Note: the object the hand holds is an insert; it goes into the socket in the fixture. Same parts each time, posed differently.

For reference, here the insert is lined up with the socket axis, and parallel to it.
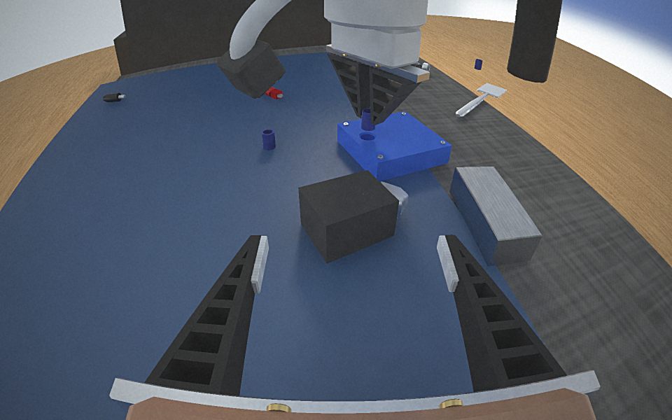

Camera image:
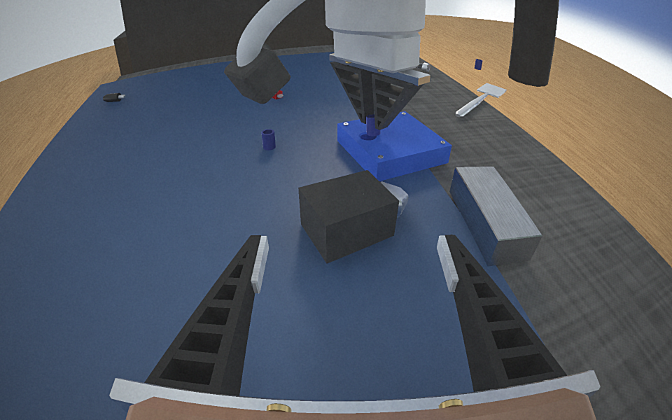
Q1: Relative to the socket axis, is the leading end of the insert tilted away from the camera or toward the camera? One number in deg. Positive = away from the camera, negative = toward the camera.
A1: -7

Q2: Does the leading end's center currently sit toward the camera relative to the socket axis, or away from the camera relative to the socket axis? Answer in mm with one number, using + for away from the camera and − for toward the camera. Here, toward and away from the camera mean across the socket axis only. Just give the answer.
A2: 3.2
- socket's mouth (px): (367, 136)

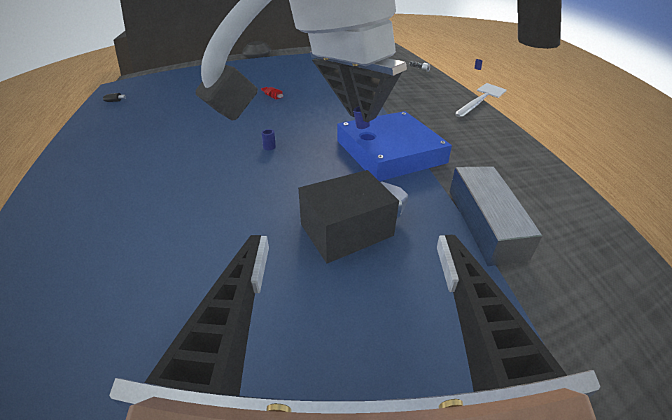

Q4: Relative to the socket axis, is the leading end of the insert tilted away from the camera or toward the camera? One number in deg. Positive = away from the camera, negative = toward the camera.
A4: 2

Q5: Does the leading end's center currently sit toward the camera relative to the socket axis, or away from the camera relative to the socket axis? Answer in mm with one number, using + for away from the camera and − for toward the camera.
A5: 2.2
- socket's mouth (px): (367, 136)

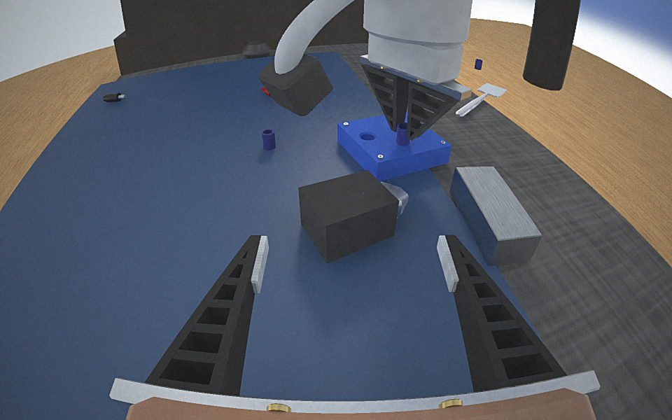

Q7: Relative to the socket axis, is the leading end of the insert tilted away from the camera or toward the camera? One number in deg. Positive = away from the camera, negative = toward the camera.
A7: 9

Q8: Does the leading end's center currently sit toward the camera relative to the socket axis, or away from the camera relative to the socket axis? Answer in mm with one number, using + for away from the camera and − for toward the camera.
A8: -7.6
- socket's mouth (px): (367, 136)

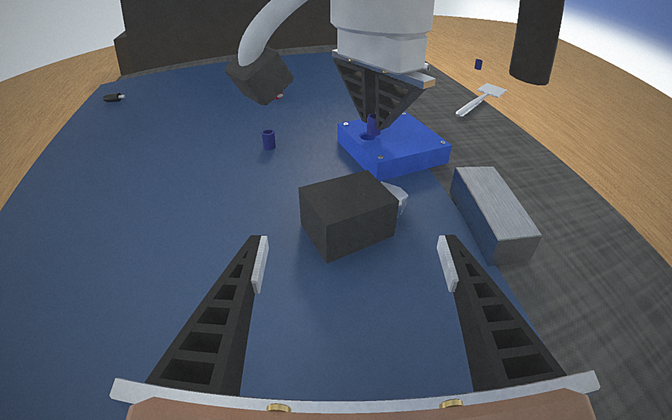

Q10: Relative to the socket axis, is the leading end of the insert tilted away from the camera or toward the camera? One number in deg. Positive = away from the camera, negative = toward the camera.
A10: 0

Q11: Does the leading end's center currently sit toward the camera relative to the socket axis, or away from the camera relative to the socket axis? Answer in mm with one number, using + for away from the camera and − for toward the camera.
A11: -0.1
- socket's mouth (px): (367, 136)

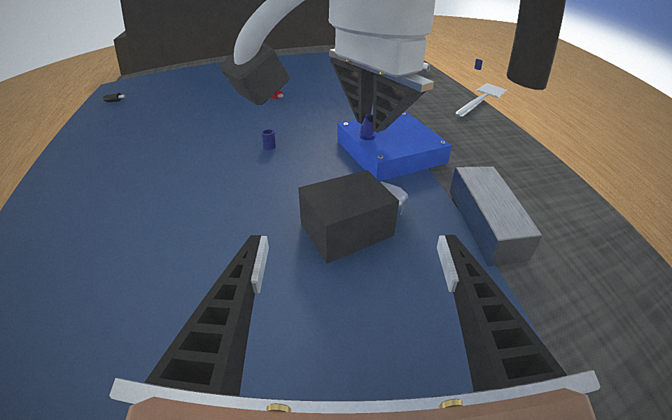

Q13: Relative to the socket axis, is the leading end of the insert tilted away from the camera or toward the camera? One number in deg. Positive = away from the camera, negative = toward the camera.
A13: 16

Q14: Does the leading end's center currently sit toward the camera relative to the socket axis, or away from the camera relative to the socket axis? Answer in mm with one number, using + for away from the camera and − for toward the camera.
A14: -1.2
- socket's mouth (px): (367, 136)

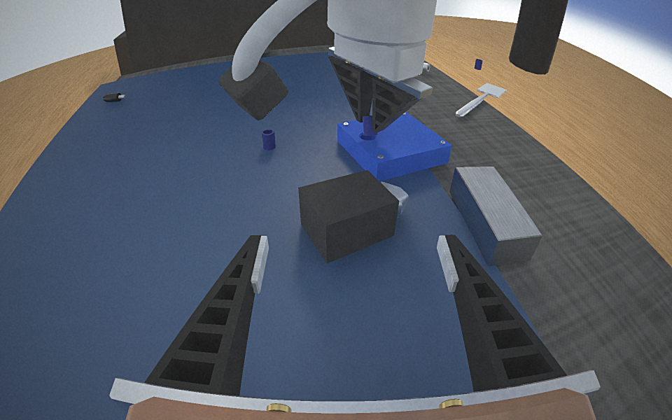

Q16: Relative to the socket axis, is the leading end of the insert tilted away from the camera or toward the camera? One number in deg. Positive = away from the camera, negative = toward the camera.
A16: -20

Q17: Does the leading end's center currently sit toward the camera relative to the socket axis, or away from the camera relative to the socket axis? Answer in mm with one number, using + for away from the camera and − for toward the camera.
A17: -4.0
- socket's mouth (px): (367, 136)

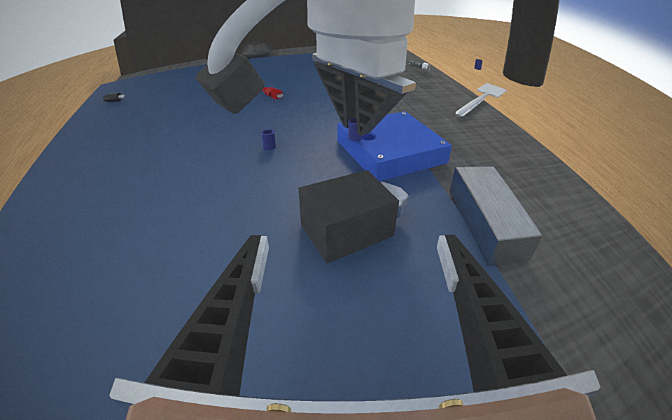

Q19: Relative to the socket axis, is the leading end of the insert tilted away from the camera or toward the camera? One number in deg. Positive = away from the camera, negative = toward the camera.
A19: 0

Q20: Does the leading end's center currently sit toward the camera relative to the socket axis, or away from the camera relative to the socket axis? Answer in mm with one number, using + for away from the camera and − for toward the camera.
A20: -9.4
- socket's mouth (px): (367, 136)
